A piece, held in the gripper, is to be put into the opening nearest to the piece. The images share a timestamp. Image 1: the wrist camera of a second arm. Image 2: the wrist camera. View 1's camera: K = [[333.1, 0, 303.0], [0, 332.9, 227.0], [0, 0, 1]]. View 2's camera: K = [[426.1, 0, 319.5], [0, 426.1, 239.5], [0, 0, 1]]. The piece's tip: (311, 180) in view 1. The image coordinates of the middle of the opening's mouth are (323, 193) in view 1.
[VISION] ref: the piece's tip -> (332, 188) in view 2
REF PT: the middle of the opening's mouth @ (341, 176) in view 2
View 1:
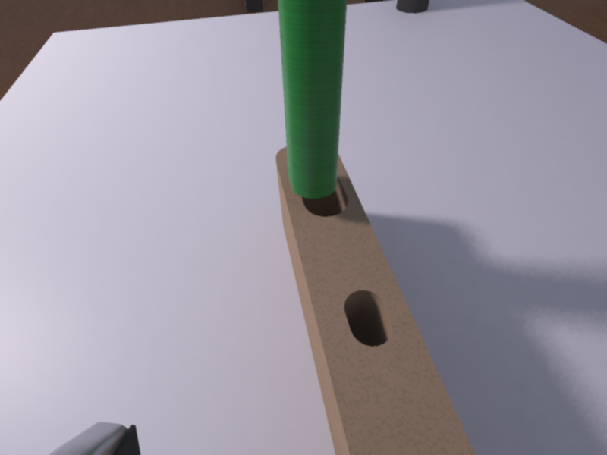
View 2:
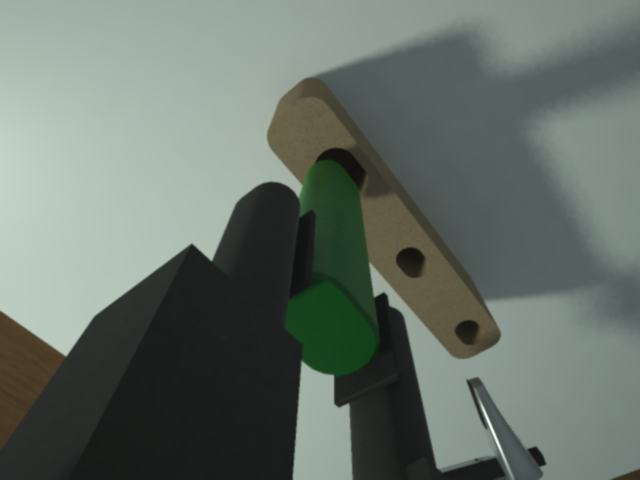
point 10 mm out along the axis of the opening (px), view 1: (323, 177)
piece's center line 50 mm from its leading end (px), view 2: (330, 224)
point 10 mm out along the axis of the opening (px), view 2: (342, 183)
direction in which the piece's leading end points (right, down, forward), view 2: [0.05, -0.38, 0.92]
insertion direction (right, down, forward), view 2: [-0.01, -0.49, 0.87]
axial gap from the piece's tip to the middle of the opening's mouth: 8.7 mm
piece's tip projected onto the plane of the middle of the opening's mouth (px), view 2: (332, 181)
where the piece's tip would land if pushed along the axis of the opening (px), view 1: (311, 194)
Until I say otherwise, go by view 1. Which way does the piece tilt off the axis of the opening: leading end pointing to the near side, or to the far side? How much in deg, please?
near side, 8°
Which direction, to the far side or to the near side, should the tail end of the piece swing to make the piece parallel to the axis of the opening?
near side
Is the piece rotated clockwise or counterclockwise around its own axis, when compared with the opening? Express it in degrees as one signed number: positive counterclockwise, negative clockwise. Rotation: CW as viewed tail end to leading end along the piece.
0
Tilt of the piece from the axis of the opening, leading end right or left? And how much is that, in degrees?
0°
